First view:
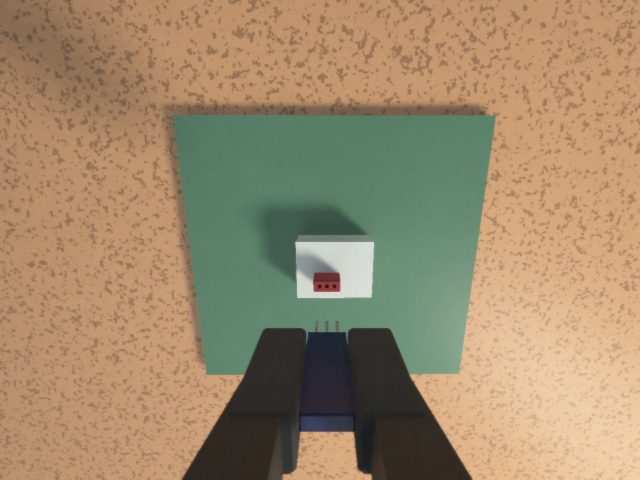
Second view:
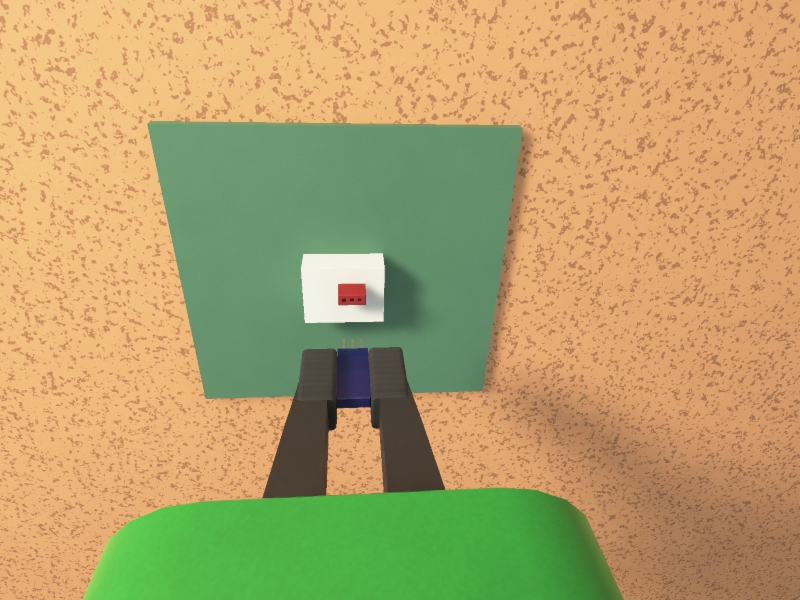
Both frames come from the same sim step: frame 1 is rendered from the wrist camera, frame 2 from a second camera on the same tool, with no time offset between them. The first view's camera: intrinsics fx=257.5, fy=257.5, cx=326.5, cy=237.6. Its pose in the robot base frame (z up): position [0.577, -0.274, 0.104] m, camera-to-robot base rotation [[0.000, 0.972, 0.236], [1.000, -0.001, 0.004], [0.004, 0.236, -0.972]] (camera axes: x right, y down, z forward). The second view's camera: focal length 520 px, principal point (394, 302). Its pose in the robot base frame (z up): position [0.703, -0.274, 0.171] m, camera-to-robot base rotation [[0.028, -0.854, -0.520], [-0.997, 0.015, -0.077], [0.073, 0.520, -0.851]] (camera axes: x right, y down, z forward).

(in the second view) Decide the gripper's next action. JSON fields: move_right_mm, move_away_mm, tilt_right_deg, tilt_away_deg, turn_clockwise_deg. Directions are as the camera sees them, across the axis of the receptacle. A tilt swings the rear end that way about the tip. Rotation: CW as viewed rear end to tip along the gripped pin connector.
{"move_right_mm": -0.1, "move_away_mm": -0.1, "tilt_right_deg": 0, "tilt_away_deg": 0, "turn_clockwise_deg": 0}
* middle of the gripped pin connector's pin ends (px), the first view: (327, 322)
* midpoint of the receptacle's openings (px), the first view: (326, 286)
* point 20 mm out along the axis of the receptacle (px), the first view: (327, 318)
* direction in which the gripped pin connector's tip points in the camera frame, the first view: [0.00, -0.24, 0.97]
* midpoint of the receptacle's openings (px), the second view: (352, 300)
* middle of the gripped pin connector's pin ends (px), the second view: (352, 339)
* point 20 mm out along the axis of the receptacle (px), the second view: (352, 334)
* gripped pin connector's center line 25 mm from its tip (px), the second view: (353, 396)
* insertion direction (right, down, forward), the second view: [-0.07, -0.52, 0.85]
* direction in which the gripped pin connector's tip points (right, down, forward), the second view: [-0.08, -0.52, 0.85]
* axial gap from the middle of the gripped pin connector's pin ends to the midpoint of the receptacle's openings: 22.2 mm
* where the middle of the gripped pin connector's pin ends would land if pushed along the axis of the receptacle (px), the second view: (352, 300)
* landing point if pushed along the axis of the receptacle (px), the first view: (326, 286)
